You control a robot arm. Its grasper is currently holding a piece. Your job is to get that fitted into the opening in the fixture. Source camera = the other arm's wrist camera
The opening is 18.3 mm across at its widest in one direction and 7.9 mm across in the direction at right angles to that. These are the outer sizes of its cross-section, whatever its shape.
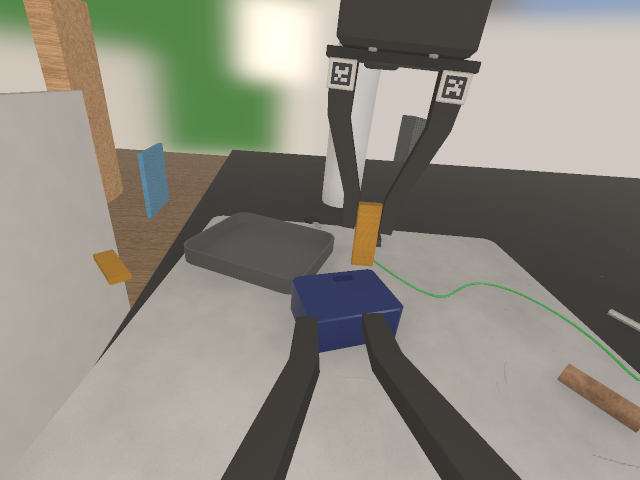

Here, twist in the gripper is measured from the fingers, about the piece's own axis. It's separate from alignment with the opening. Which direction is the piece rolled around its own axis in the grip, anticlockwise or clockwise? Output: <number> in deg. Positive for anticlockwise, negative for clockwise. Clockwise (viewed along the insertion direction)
6
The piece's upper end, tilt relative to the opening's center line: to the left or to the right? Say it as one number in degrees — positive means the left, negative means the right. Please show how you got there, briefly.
Tip at (361, 263)
50 mm back along its center line: (370, 206)
If it were straight, that would be at (372, 205)
The difference has a component of 1.9 px to the left
At about 1.36 px/mm, that's 1.9 / 1.36 = 1.4 mm
Its upper end leans asin(1.4 / 50) = 2° that way, so its tip points to the right
Final answer: 2
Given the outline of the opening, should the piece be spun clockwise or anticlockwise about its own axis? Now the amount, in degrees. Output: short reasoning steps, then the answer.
Across its tip, its midline runs from (350, 262) to (372, 264)
Matched to the opening, that would run from (351, 264) to (371, 262)
So it's rolled about 22° clockwise
Final answer: anticlockwise, 22°
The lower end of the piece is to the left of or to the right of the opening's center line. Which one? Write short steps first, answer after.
Tip at (361, 263), opening at (343, 278)
Gap along the axis ≈ 16.0 mm
Pushed straight in, it lands at (358, 279)
Its miss has a component of 15.3 px to the right
Scale that way ≈ 1.2 px/mm
Offset = 15.3 / 1.2 = 12.8 mm
Final answer: right
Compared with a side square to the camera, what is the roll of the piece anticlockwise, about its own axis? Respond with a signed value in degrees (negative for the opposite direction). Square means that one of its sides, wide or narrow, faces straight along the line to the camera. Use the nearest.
8
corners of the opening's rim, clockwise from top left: (331, 276), (351, 274), (355, 279), (334, 282)
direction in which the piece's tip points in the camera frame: [-0.06, 0.88, 0.47]
